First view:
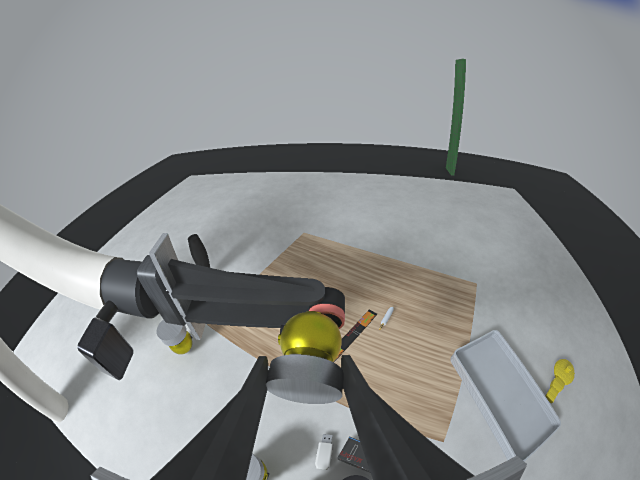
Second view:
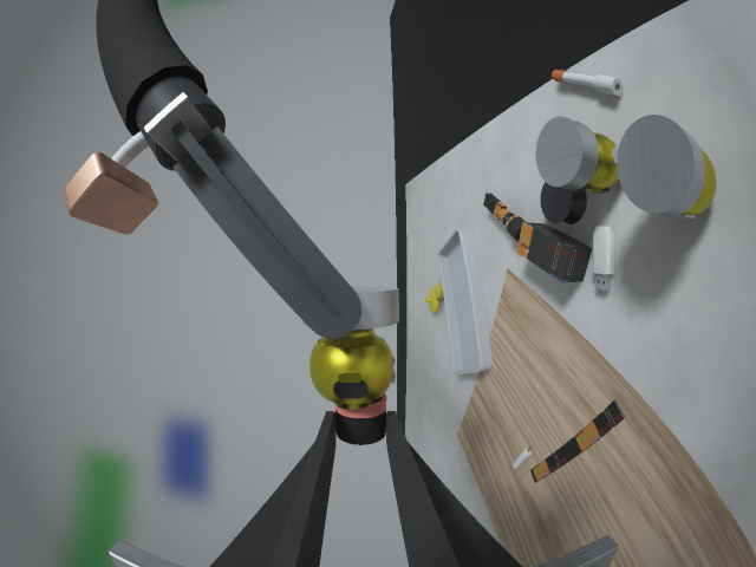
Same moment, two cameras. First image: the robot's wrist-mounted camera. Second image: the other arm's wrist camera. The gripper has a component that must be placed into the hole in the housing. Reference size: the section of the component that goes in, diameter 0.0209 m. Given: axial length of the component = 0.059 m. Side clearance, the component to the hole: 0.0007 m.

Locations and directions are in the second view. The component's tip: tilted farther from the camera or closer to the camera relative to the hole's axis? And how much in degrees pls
Farther, 1°

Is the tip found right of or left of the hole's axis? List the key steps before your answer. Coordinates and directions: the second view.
Tip at [352, 401], hole at [360, 395]
Gap along the axis ≈ 0.4 mm
Pushed straight in, it lands at [352, 402]
Its miss has a component of 8.0 px left
Scale that way ≈ 1.85 px/mm
Offset = 8.0 / 1.85 = 4.3 mm
So: Left

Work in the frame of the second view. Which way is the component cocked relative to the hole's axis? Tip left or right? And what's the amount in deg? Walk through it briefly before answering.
Tip at [352, 401]
30 mm back along its center line: [351, 347]
If it were straight, that would be at [352, 347]
The difference has a component of 1.2 px left
At about 1.99 px/mm, that's 1.2 / 1.99 = 0.6 mm
Its tail end leans asin(0.6 / 30) = 1° that way, so its tip points right
So: Right, 1°

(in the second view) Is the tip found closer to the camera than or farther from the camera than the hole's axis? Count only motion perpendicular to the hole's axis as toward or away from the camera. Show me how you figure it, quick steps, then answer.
The second view: tip at [352, 401], hole at [360, 395]
The first view: tip at [313, 318], hole at [325, 322]
Let g be the gap along the axis, d the offset away from the second view's camera, and s the offset to the right in the second view
s ≈ -4.3 mm
In the second view it looks -3.1 mm out along the axis: 0.92 g + 0.38 d + 0.01 s = -3.1
In the first view it looks -9.2 mm across the axis (right is positive): 1.0 d = -9.2
Solving: g = 0.5 mm, d = -9.2 mm
So: Closer
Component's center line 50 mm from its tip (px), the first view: [305, 380]
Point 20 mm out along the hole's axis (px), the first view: [324, 345]
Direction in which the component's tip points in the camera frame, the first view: [0.10, -0.60, 0.80]
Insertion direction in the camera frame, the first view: [0.08, -0.62, 0.78]
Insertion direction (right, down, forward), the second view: [-0.01, 1.00, 0.02]
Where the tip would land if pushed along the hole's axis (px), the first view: [313, 318]
